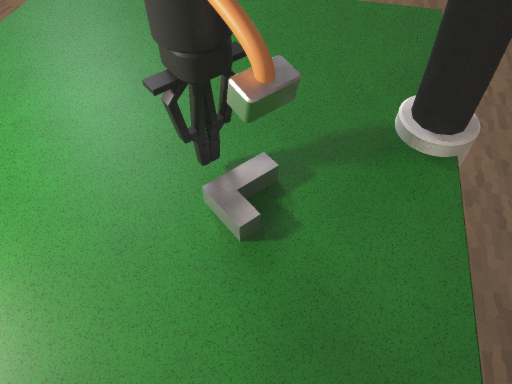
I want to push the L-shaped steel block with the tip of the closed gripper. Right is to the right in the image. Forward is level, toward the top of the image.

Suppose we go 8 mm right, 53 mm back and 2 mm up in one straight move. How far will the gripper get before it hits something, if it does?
About 31 mm
